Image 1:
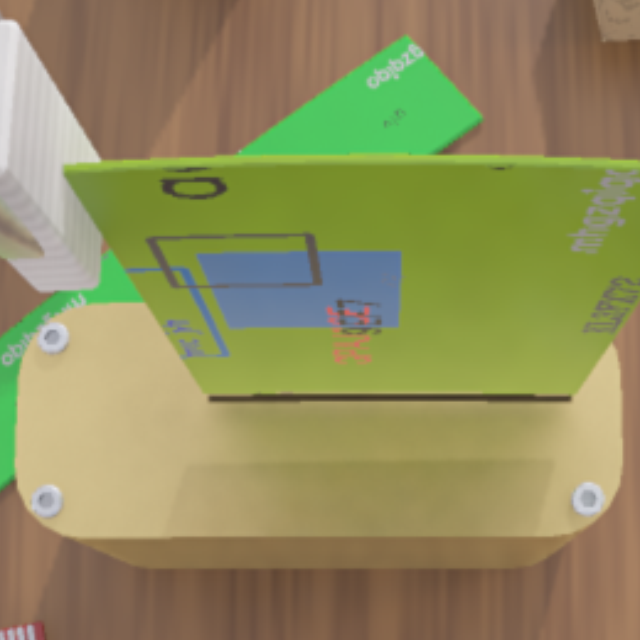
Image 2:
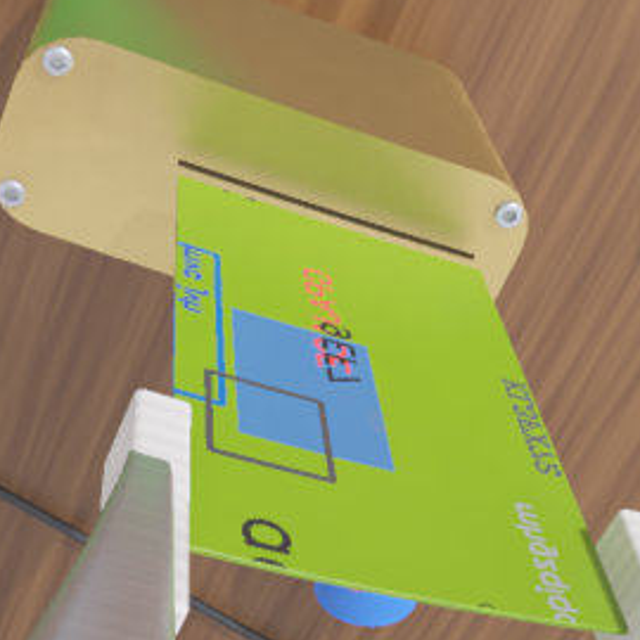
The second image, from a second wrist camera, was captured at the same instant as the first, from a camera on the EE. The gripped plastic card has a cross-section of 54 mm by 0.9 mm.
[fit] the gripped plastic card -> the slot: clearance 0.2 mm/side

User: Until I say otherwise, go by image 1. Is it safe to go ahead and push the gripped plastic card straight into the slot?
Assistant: Yes. It's lined up and straight, so guide it straight in.
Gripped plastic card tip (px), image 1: x=390, y=389
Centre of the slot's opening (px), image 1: x=390, y=397
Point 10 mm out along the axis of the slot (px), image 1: x=390, y=382
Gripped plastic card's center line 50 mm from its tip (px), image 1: x=392, y=288
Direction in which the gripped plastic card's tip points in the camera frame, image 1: [-0.01, 0.03, 1.00]
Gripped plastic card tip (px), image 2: x=333, y=226
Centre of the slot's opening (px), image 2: x=330, y=212
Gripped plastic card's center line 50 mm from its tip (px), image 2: x=372, y=406
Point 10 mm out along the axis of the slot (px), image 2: x=336, y=240
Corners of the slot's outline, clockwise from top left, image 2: x=185, y=161, x=469, y=253, x=467, y=258, x=183, y=167
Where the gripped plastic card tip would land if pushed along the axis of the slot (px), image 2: x=330, y=212
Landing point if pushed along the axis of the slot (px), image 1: x=390, y=397
